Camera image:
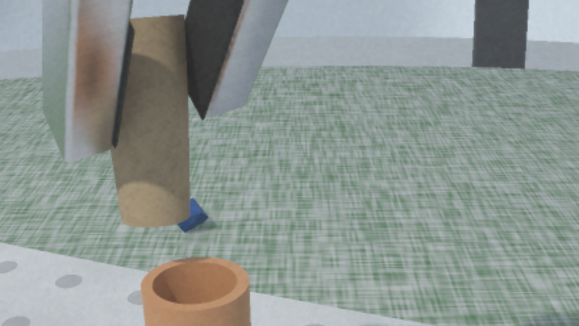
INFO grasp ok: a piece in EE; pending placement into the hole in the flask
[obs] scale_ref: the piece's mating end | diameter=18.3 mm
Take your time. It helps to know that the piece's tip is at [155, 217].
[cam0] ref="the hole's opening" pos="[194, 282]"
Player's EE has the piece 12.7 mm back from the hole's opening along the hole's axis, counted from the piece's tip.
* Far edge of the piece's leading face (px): [155, 208]
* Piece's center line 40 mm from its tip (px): [141, 41]
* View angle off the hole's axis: 61 deg
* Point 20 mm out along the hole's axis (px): [188, 200]
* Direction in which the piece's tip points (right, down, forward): [0.05, 0.95, 0.31]
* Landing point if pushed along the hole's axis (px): [160, 266]
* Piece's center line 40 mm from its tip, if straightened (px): [140, 44]
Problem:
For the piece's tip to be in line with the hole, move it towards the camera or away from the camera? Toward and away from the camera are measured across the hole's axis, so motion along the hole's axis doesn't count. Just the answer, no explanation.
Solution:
Towards
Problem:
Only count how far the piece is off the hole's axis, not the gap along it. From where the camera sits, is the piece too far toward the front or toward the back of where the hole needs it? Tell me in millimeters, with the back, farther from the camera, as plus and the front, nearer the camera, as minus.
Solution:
+8.9 mm
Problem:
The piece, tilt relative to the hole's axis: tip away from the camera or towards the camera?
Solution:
Towards
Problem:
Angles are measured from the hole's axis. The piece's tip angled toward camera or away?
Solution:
toward
